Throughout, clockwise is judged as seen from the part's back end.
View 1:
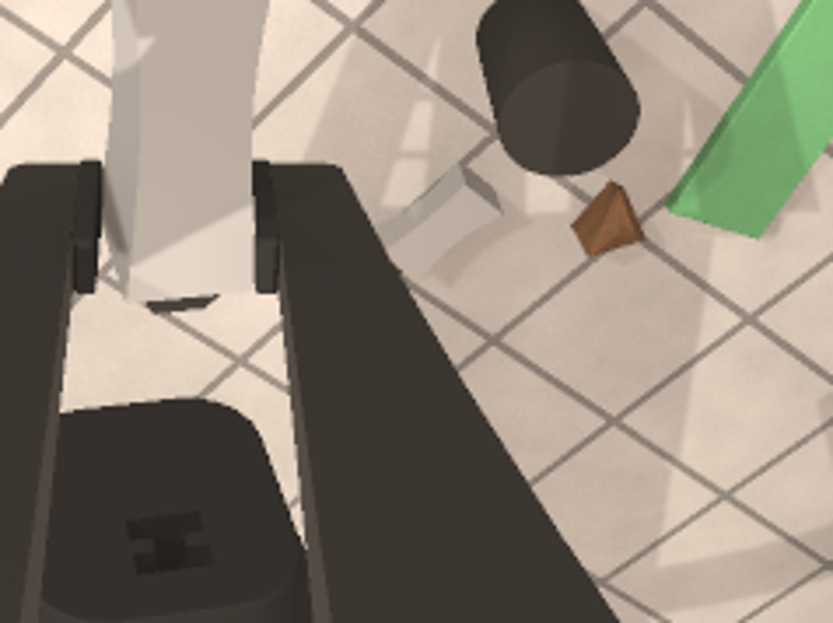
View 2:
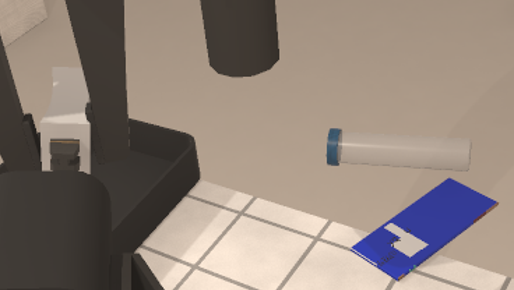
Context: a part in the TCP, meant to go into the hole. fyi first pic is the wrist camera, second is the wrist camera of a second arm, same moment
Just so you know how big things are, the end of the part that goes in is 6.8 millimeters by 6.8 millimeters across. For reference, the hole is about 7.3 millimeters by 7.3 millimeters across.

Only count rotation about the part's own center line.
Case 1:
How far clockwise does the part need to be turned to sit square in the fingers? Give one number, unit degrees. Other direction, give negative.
+12
